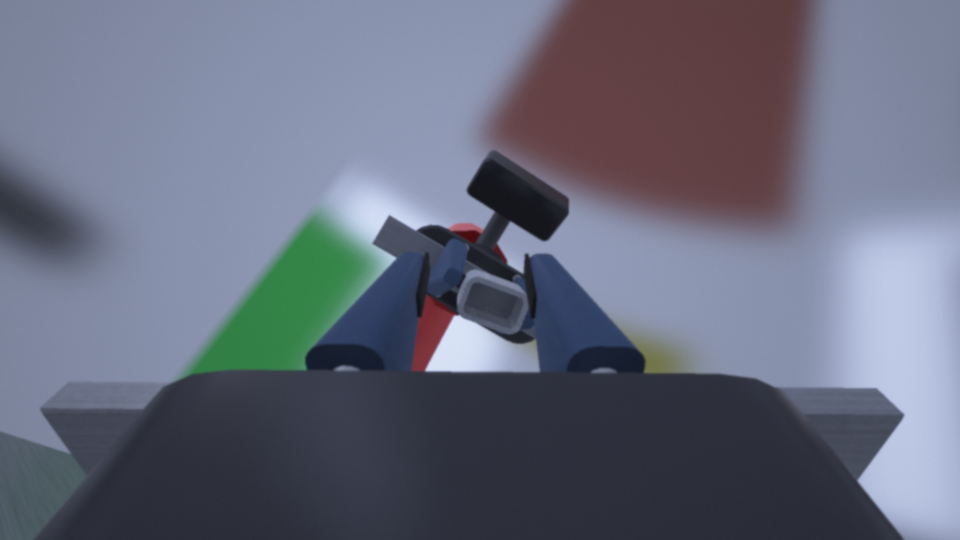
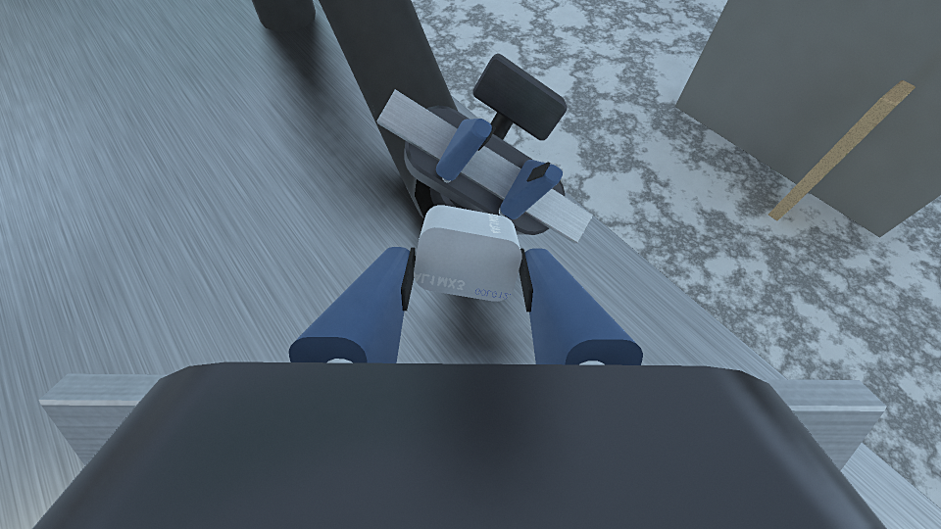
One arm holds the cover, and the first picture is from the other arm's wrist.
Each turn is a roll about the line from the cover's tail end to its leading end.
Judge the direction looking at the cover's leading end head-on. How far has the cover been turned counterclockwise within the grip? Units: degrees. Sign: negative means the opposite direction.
+10

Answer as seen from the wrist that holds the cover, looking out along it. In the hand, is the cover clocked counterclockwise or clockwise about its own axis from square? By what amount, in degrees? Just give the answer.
10° clockwise
